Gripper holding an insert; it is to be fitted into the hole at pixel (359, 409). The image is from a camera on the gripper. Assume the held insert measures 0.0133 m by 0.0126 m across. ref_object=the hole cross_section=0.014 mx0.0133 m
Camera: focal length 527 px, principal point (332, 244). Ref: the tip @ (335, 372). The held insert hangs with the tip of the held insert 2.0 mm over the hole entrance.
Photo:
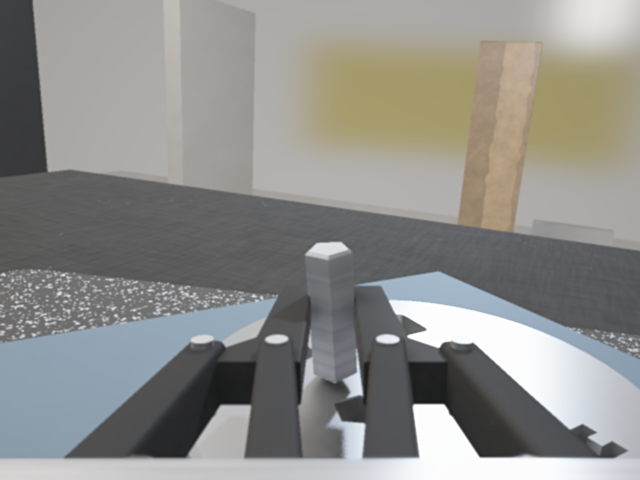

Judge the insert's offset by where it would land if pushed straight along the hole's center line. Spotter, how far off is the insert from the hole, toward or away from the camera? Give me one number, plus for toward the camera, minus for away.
-16 mm
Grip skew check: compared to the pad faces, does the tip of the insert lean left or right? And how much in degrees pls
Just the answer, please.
3 deg right
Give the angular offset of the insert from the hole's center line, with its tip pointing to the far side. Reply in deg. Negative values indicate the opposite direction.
4
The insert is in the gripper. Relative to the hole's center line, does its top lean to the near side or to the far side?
near side
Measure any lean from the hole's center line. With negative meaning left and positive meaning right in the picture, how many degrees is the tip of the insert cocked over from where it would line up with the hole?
6°
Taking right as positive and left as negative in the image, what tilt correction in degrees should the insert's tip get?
-6°
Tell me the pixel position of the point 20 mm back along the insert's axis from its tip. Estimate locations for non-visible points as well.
(332, 313)
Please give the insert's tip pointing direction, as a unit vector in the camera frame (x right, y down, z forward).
[0.05, 0.94, 0.33]
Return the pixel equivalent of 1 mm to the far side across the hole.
2.0
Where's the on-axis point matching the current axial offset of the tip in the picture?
(359, 403)
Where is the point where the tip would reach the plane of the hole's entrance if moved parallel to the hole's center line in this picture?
(335, 378)
